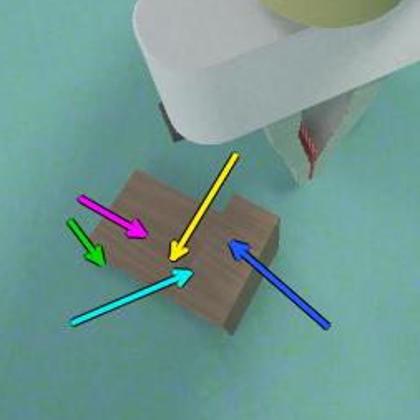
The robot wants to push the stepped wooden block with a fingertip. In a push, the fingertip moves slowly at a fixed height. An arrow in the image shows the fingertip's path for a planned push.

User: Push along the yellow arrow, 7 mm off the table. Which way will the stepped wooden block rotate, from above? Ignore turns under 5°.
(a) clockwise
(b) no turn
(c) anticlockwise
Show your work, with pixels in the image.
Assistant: The push goes from [235, 155] to [173, 257].
In the image, it goes mostly down.
The center of mass is at [210, 258]. Projected to the push's height, it's at [213, 264].
The push's line passes left of the center of mass.
Pushing down, left of the center of mass, turns it counterclockwise.
Answer: c
